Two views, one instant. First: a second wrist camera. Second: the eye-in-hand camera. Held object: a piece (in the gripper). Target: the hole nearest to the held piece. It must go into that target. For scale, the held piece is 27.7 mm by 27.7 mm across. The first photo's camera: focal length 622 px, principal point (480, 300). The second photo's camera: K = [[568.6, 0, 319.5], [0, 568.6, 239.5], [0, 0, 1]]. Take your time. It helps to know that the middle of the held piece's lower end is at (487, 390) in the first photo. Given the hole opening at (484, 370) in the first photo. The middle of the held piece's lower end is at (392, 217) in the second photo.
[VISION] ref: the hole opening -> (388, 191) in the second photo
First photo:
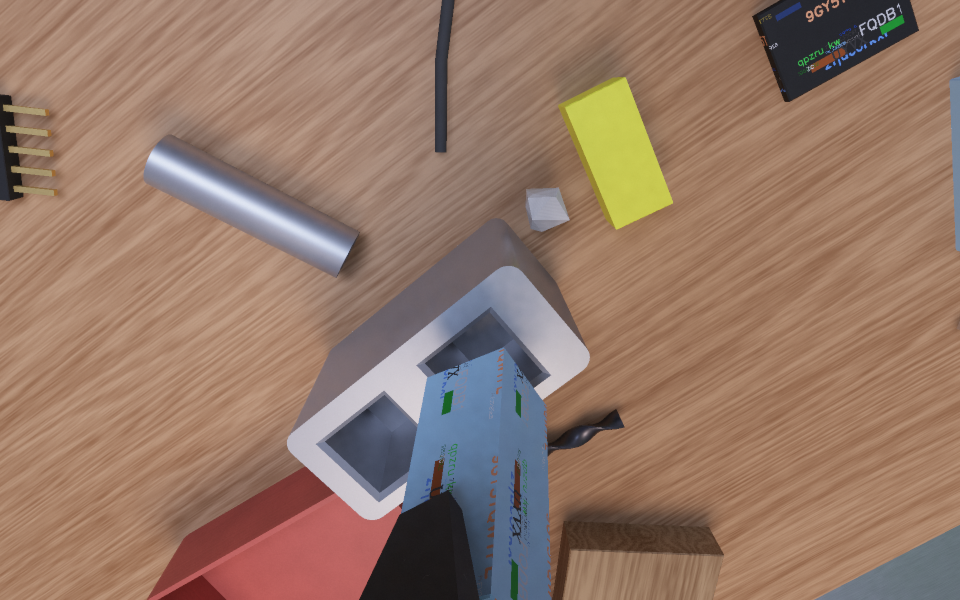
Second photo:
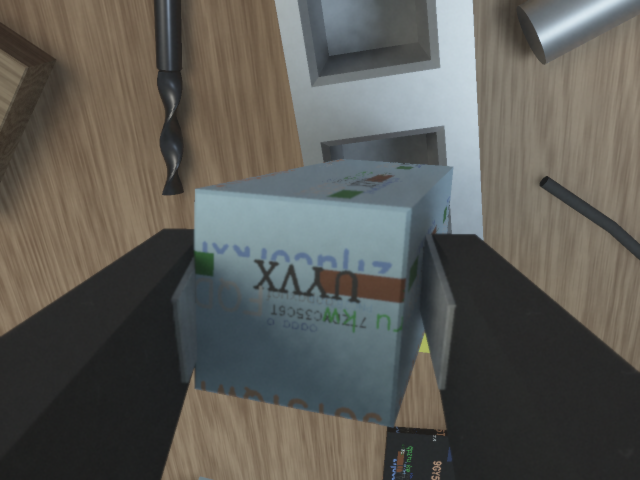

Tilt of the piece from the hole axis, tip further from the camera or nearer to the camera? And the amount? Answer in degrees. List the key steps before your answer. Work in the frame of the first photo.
Tip at (487, 390)
50 mm back along its center line: (476, 531)
If it were straight, that would be at (495, 487)
The difference has a component of 48.5 px further from the camera
At about 3.35 px/mm, that's 48.5 / 3.35 = 14.5 mm
Its tail end leans asin(14.5 / 50) = 17° that way, so its tip points nearer to the camera
=> nearer, 17 degrees
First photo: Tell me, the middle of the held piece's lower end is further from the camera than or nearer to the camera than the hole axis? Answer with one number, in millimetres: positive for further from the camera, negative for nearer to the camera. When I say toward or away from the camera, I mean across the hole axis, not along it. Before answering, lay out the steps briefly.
The first photo: tip at (487, 390), hole at (484, 370)
The second photo: tip at (392, 217), hole at (388, 191)
Let g be the gap along the axis, d the offset away from the first photo's camera, and s the offset to the right in the first photo
s ≈ 0.5 mm
In the first photo it looks 6.5 mm out along the axis: 0.44 g + 0.9 d = 6.5
In the second photo it looks 6.6 mm out along the axis: 0.35 g - 0.52 d + 0.78 s = 6.6
Solving: g = 16.5 mm, d = -0.8 mm
=> -0.8
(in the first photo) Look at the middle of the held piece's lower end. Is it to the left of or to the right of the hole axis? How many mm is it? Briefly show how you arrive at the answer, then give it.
Tip at (487, 390), hole at (484, 370)
Gap along the axis ≈ 16.6 mm
Pushed straight in, it lands at (485, 367)
Its miss has a component of 1.4 px to the right
Scale that way ≈ 2.92 px/mm
Offset = 1.4 / 2.92 = 0.5 mm
=> right, 0.5 mm
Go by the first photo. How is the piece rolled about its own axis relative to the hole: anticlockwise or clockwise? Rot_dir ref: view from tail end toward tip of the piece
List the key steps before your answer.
Across its tip, its midline runs from (451, 403) to (524, 376)
Matched to the hole, that would run from (455, 407) to (520, 372)
So it's rolled about 9° clockwise
=> clockwise
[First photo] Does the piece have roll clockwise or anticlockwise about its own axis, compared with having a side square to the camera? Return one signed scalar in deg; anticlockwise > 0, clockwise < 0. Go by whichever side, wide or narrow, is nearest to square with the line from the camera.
33
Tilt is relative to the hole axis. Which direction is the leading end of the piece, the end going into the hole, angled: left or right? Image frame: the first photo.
right
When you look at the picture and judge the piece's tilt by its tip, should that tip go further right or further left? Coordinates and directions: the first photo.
The tip should go further left.
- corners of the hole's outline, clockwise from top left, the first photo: (424, 365), (490, 314), (543, 374), (478, 422)
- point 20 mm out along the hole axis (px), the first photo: (486, 398)
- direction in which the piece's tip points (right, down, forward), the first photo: [0.07, -0.60, 0.80]
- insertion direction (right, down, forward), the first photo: [-0.03, -0.33, 0.94]
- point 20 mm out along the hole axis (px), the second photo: (390, 219)
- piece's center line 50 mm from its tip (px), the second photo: (343, 261)
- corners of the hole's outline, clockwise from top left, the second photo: (328, 148), (437, 133), (444, 233), (343, 244)
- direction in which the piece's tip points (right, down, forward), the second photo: [0.28, -0.18, 0.94]
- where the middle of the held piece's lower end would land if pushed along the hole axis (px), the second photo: (390, 194)
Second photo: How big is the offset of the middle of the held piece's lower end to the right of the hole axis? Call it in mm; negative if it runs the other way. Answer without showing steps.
0.5
